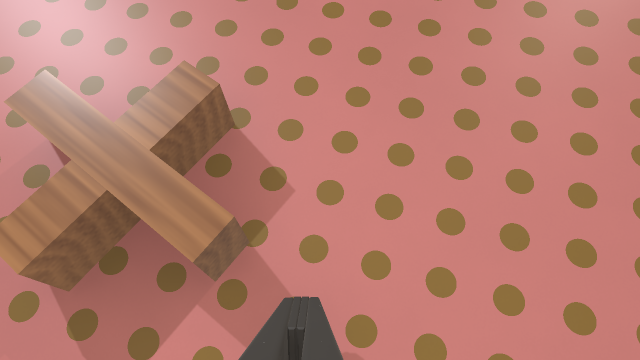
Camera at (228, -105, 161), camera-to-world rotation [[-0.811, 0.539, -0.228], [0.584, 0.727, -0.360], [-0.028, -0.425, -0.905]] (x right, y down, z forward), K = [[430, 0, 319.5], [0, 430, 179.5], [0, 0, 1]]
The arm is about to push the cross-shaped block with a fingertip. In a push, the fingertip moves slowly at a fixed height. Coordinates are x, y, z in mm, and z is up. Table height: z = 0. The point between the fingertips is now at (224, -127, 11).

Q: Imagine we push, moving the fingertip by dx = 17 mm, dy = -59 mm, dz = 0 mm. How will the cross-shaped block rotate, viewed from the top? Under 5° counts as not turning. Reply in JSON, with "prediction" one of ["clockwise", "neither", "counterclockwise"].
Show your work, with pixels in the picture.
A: The push goes from (302, 315) to (176, 212).
In the picture, it goes mostly left.
The center of mass is at (128, 172). Projected to the push's height, it's at (132, 176).
The push's line passes through the center of mass.
Pushing left, through the center of mass, slides it with almost no turn.
Answer: {"prediction": "neither"}
